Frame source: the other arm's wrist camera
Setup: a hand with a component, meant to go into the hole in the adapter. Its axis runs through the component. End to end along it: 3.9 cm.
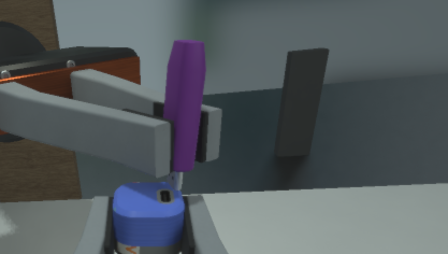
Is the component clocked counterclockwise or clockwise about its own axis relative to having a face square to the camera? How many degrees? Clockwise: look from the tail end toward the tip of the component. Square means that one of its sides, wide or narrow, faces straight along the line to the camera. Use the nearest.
counterclockwise, 20 degrees

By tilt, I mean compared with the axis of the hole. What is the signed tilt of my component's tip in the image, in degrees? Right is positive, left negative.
-2°

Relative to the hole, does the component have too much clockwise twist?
No.

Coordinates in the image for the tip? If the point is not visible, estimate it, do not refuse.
(173,185)

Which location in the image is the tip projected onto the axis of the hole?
(165,190)

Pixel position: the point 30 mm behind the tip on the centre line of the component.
(184,79)

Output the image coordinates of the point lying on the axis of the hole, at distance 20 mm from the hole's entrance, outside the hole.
(168,129)

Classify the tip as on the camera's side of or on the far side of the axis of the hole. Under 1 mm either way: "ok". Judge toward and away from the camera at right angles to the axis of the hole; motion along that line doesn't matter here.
far side

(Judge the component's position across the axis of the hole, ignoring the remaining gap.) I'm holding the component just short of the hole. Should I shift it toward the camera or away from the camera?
I should shift it toward the camera.

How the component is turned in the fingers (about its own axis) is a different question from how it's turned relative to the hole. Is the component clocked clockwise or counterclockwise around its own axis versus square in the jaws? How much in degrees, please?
clockwise, 21 degrees

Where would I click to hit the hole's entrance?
(165,196)

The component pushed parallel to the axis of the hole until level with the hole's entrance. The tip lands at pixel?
(173,191)
